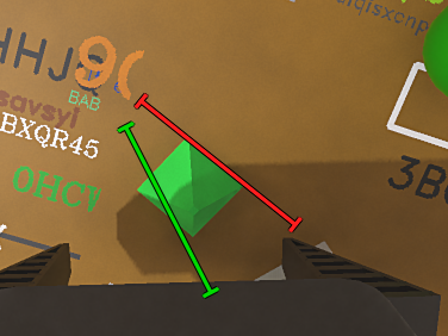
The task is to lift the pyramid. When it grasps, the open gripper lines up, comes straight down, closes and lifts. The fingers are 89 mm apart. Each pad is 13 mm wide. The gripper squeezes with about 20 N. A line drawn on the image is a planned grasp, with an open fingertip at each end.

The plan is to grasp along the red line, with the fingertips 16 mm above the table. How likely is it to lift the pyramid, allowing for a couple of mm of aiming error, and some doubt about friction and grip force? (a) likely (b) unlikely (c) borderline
b
